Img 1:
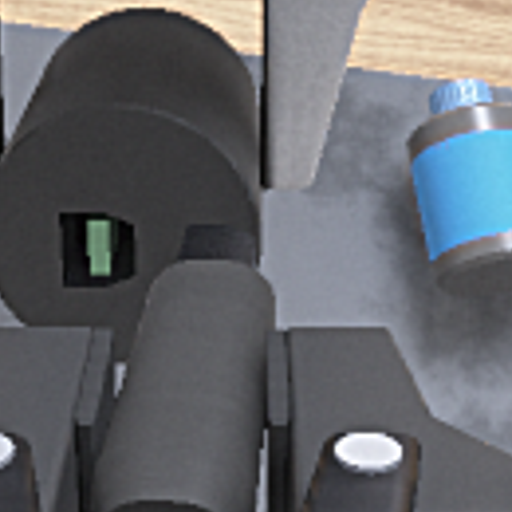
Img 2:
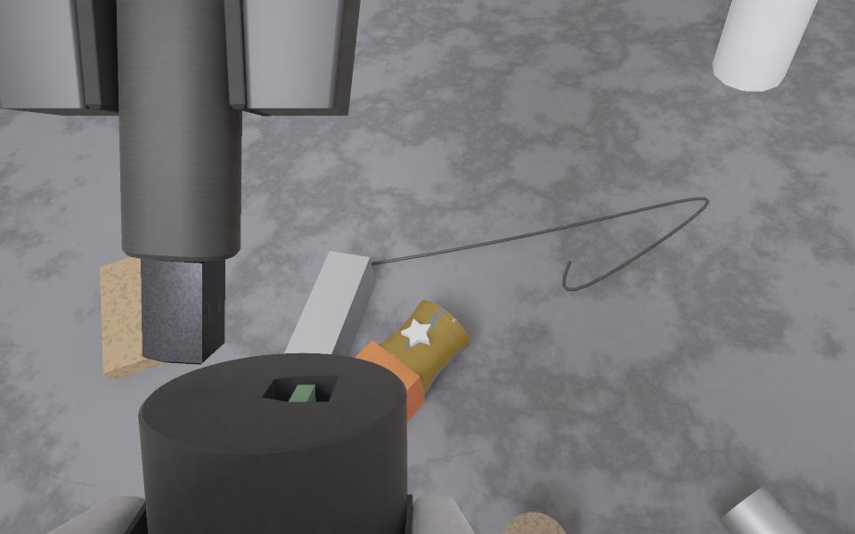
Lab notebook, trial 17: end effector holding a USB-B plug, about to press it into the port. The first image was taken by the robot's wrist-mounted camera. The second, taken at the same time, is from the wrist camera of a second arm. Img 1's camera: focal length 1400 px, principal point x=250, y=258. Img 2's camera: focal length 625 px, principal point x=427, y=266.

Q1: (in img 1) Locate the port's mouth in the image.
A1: x=98, y=250

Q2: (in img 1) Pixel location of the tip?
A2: x=222, y=259

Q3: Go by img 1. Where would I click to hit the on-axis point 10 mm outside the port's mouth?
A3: x=88, y=288

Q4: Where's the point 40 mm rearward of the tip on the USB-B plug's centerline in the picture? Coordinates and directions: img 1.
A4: x=182, y=458

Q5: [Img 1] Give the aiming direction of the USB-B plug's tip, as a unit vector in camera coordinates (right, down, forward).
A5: [0.06, -0.40, 0.92]

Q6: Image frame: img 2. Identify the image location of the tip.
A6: x=183, y=352

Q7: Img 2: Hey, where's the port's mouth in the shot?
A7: x=301, y=387

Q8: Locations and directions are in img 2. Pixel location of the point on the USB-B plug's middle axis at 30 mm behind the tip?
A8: x=182, y=93

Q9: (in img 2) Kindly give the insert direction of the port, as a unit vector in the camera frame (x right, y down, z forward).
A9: [0.00, 0.98, 0.17]

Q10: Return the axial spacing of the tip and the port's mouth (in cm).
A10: 0.48 cm

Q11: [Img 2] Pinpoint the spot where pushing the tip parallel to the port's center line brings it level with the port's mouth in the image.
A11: x=186, y=391

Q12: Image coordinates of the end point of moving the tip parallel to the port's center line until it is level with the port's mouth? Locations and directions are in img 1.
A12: x=223, y=241

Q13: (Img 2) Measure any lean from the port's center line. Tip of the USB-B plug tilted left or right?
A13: Left

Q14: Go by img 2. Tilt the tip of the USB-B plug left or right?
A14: Right
